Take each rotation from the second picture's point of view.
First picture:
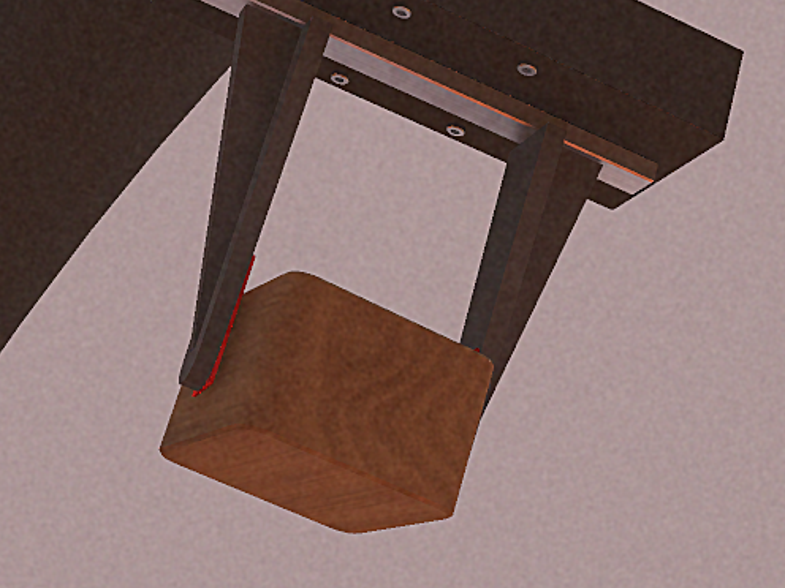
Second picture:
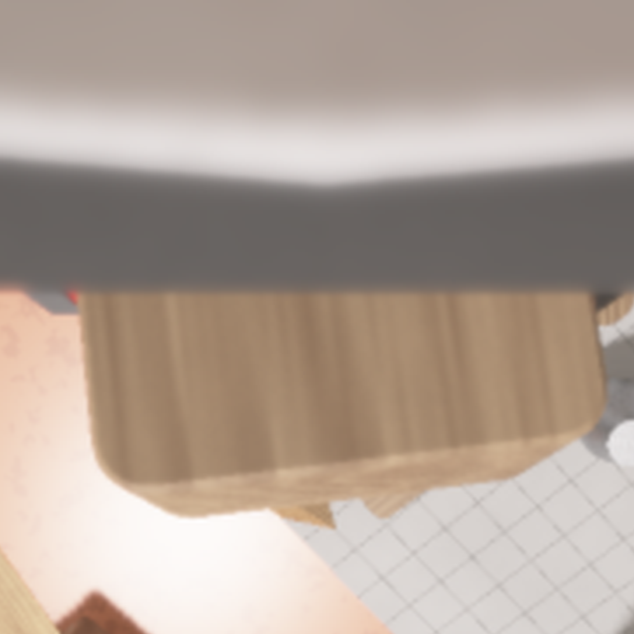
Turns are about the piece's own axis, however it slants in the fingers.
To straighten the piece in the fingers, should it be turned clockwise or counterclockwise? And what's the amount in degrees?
7° clockwise
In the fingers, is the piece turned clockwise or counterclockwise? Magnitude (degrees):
7° counterclockwise
